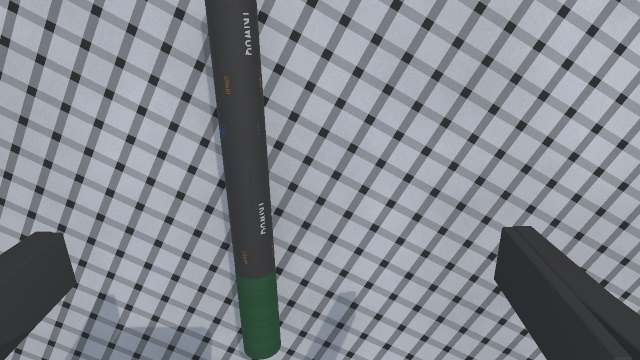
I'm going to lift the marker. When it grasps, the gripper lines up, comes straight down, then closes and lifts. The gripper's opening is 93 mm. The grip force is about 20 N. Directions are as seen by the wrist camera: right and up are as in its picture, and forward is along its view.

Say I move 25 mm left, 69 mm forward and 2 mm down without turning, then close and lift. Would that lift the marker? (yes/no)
yes
